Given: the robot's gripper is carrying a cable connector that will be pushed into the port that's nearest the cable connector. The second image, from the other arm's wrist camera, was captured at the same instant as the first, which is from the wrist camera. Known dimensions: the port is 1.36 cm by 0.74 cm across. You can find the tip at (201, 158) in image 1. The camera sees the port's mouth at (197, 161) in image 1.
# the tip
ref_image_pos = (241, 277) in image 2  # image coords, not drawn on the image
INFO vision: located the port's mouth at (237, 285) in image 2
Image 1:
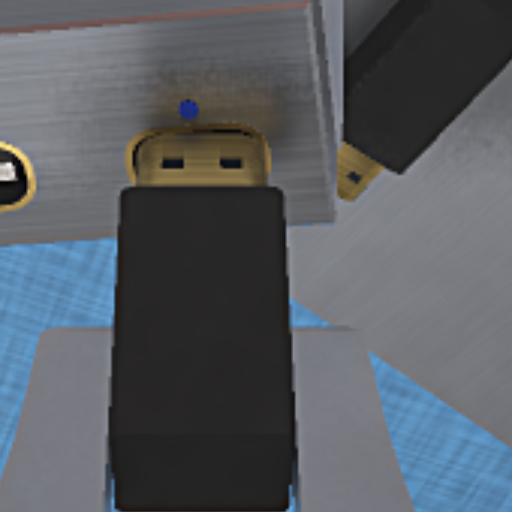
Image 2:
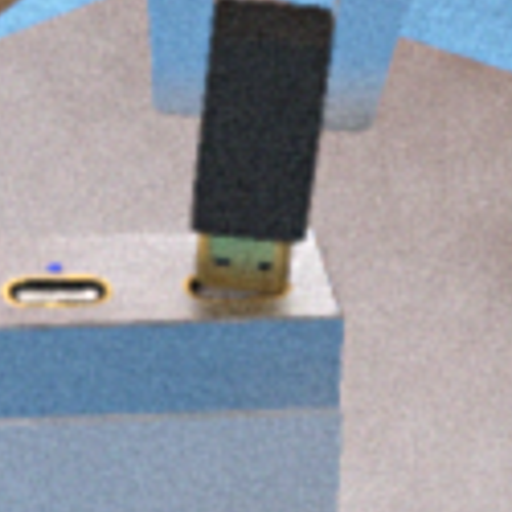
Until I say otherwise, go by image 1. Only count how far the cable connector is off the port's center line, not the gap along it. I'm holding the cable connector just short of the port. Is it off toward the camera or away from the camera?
It's off toward the camera.
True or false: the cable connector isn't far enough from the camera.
True
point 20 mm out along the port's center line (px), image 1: (182, 282)
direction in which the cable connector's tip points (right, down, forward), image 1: [0.00, -0.71, 0.71]
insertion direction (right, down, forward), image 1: [0.07, -0.61, 0.79]
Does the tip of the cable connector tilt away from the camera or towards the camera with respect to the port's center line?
towards
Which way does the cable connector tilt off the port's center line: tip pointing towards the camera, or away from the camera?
towards
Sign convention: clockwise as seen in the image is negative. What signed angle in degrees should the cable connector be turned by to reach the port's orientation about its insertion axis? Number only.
8
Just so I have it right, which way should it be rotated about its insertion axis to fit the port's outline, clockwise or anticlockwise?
Anticlockwise
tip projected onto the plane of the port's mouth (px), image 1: (202, 154)
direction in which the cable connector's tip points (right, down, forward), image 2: [-0.07, 0.82, 0.56]
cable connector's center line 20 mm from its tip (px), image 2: (256, 155)
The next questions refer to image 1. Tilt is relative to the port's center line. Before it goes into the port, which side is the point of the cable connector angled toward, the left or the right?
It's angled toward the left.
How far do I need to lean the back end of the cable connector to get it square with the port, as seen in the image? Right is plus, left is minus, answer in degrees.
-5°
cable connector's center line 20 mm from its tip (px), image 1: (201, 300)
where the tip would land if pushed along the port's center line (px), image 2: (240, 282)
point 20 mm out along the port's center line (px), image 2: (241, 154)
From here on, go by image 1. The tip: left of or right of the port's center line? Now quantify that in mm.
0.4 mm right
